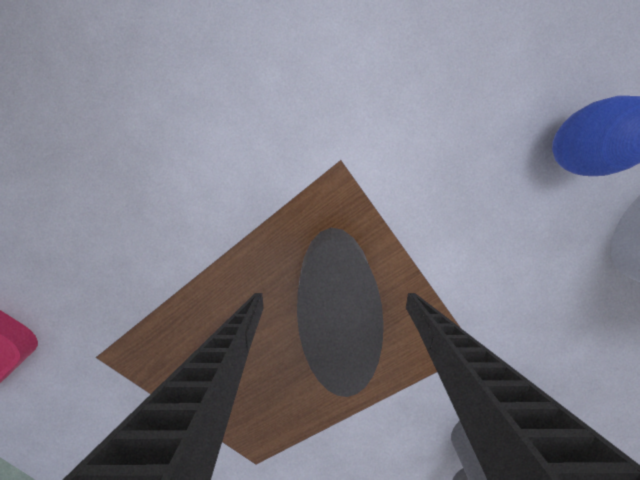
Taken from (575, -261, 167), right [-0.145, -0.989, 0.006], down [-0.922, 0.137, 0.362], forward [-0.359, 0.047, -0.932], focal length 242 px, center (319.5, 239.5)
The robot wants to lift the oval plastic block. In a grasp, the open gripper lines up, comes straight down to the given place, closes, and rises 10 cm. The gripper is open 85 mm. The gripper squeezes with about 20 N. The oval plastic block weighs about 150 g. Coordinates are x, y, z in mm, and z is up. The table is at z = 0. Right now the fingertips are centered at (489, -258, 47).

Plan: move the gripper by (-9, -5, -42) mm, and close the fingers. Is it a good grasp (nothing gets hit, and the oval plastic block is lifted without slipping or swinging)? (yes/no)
yes
